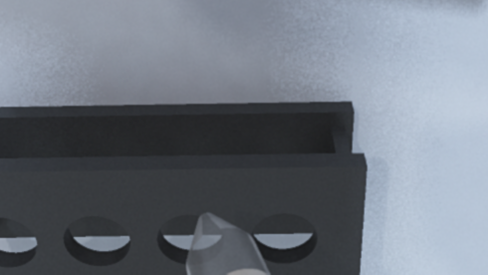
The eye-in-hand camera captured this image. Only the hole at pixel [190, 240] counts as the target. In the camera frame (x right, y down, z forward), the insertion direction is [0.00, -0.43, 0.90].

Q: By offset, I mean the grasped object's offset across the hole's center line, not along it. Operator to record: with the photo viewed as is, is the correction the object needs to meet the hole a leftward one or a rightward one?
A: Leftward

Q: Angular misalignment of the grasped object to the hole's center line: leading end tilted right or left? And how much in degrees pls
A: 17 deg left

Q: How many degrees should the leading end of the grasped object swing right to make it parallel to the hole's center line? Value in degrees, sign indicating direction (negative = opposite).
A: 17

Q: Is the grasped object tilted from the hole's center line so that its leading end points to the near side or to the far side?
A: Far side

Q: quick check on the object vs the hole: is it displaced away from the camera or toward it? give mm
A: toward the camera, 19 mm

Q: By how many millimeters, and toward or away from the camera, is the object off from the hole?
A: 19 mm toward the camera.
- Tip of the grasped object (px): (206, 220)
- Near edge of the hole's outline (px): (192, 214)
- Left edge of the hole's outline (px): (157, 237)
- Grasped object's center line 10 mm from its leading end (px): (221, 257)

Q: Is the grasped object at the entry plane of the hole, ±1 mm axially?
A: No
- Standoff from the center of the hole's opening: 14 mm
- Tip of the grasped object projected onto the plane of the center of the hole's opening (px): (210, 167)
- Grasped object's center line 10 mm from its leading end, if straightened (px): (202, 264)
